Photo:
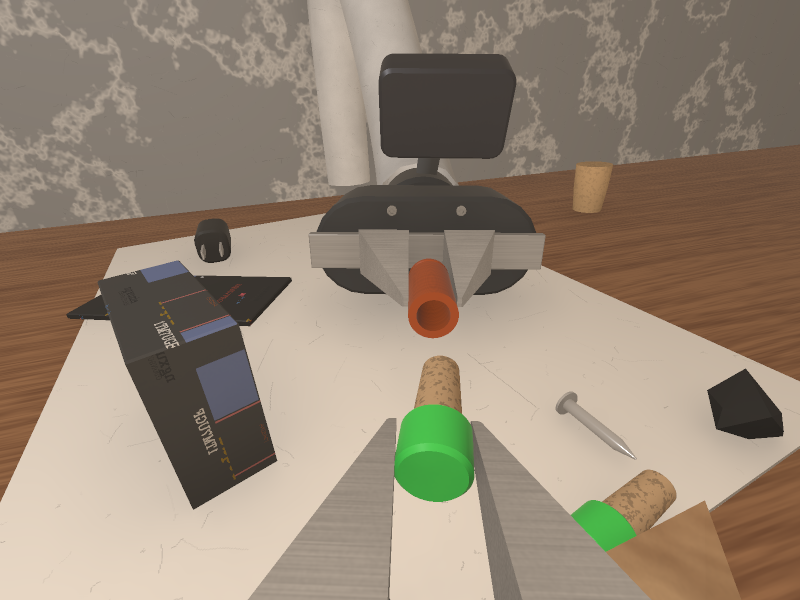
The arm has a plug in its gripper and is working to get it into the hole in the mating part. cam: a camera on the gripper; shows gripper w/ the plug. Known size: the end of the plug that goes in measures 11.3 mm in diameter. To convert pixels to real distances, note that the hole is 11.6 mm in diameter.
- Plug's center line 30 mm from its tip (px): [434, 457]
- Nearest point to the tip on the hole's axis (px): [439, 364]
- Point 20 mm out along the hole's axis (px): [437, 344]

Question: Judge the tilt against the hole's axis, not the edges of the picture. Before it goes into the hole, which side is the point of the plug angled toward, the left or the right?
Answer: It's angled toward the right.

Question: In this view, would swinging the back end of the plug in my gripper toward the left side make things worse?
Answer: Yes

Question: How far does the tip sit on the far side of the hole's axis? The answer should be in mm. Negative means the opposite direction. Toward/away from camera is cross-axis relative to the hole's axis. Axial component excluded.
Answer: 2.2
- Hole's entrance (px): [433, 315]
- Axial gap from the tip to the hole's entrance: 30.5 mm
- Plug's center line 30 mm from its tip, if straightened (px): [451, 453]
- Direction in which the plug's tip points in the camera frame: [0.14, -0.44, 0.89]
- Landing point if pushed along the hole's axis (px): [434, 321]

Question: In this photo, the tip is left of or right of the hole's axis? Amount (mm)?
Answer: 0.0 mm
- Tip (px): [440, 370]
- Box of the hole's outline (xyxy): [416, 300, 450, 330]
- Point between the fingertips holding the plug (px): [433, 425]
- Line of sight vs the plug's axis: 36°
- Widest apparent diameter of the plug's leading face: 37 px
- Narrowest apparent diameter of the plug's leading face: 30 px
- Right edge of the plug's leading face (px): [459, 370]
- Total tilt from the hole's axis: 7°
